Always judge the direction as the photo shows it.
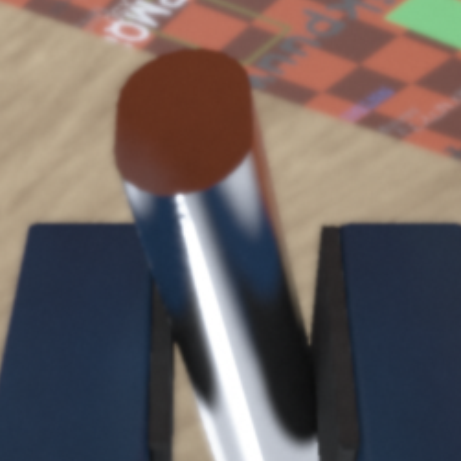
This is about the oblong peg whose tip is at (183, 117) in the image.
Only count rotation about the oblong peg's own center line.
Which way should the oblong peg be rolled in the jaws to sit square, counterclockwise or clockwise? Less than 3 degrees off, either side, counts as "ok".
ok
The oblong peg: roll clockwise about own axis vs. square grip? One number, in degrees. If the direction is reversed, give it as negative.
0
